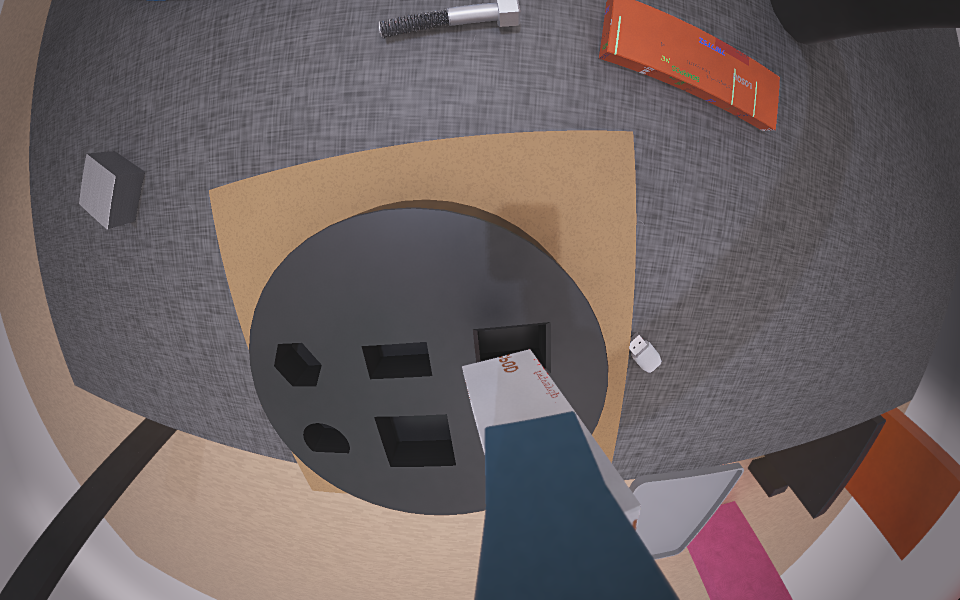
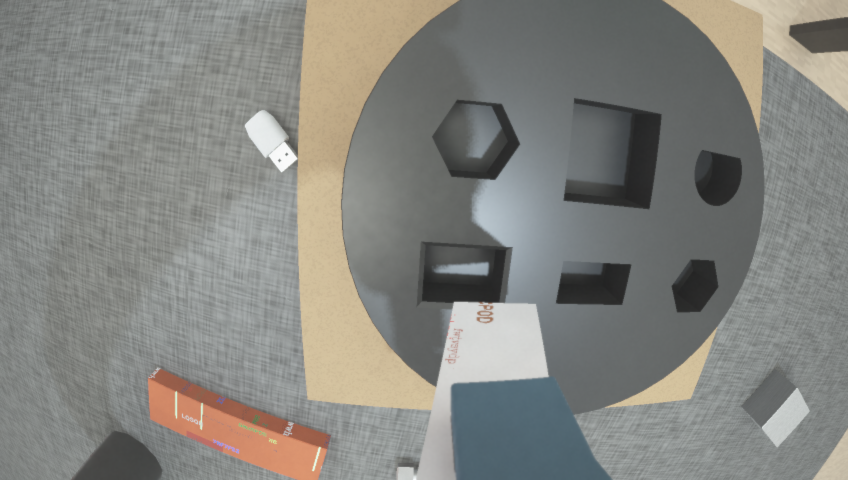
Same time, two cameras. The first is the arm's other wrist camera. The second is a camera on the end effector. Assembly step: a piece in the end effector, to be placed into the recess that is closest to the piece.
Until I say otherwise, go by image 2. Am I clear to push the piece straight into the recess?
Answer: Not yet. Swing the piece's back end 9° right, pivoting on its tip. Twist it 5° clockwise, as seen from its back end. Move the piece 5.5 mm left and 8.3 mm toward the camera. Then push it straight in.
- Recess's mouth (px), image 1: (513, 352)
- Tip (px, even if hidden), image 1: (500, 378)
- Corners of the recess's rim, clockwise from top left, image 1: (477, 332), (546, 326), (546, 370), (481, 376)
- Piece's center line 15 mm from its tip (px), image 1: (508, 397)
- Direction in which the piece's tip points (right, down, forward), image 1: [-0.15, -0.26, 0.95]
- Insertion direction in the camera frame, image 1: [0.00, -0.34, 0.94]
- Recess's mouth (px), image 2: (464, 278)
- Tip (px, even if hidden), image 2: (493, 326)
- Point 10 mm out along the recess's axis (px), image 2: (466, 287)
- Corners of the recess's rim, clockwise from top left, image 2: (425, 246), (507, 251), (499, 307), (421, 303)
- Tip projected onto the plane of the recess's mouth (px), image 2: (482, 292)
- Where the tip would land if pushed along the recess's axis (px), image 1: (495, 343)
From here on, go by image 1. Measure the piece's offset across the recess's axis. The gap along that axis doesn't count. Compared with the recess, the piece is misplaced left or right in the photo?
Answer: Left
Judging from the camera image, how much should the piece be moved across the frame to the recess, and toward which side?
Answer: 7.6 mm toward the right
